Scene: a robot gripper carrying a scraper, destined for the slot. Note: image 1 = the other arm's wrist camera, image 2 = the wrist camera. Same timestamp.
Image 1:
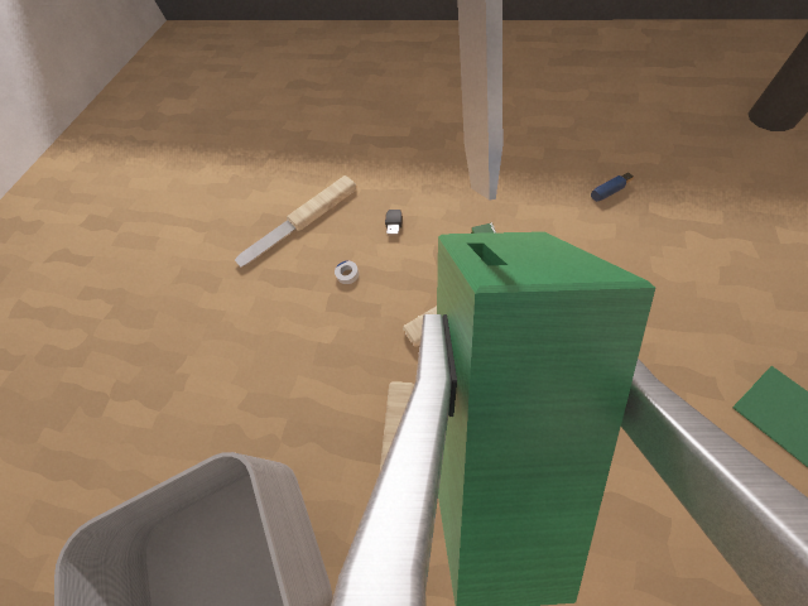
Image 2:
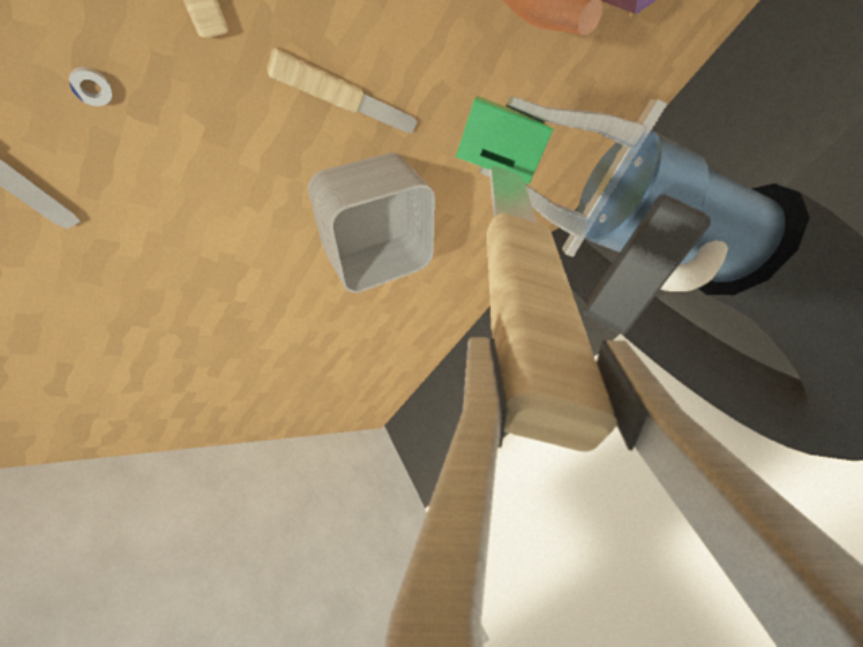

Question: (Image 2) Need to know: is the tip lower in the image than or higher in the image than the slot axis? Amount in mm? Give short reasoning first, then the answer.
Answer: Tip at [505, 170], slot at [497, 158]
Gap along the axis ≈ 12.0 mm
Pushed straight in, it lands at [504, 166]
Its miss has a component of 7.9 px toward the bottom of the picture
Scale that way ≈ 2.07 px/mm
Offset = 7.9 / 2.07 = 3.8 mm
Answer: lower, 3.8 mm
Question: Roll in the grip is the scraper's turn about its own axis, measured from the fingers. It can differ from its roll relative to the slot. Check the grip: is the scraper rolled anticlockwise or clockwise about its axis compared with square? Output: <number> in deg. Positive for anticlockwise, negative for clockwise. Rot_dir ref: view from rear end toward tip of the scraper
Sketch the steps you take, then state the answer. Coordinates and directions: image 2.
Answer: Across its tip, its midline runs from [493, 166] to [517, 174]
Square in the fingers, that would run from [492, 170] to [518, 171]
So it's rolled about 16° clockwise
Answer: -16
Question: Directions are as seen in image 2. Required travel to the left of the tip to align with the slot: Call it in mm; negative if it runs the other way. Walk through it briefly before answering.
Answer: Tip at [505, 170], slot at [497, 158]
Gap along the axis ≈ 12.0 mm
Pushed straight in, it lands at [504, 166]
Its miss has a component of 7.4 px to the right
Scale that way ≈ 1.95 px/mm
Offset = 7.4 / 1.95 = 3.8 mm
Answer: 3.8
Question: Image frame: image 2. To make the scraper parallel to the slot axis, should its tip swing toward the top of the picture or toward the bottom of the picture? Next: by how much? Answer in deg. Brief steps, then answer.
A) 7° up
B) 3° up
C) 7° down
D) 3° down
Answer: Tip at [505, 170]
50 mm back along its center line: [513, 209]
If it were straight, that would be at [511, 194]
The difference has a component of 16.1 px toward the bottom of the picture
At about 2.61 px/mm, that's 16.1 / 2.61 = 6.2 mm
Its rear end leans asin(6.2 / 50) = 7° that way, so its tip points toward the top of the picture
Answer: C
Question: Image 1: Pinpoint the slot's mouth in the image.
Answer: [485, 252]
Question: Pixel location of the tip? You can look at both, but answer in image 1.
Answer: [482, 193]
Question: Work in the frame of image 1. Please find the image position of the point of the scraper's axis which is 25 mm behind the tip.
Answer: [477, 19]
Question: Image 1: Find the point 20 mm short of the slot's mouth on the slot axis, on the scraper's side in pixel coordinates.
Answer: [492, 144]
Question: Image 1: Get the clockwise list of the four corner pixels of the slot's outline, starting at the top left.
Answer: [466, 243], [483, 242], [508, 265], [487, 265]
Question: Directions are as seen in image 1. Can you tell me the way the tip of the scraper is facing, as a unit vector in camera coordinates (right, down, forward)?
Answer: [0.12, 0.89, 0.44]
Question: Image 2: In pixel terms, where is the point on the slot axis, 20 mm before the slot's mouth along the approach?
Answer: [499, 164]
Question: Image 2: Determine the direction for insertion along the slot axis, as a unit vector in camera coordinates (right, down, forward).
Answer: [0.10, -0.52, 0.85]
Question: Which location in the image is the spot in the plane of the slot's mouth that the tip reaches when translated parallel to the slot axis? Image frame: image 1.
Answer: [478, 259]
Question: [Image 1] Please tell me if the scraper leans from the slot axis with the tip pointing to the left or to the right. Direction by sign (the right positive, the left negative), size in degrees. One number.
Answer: 5
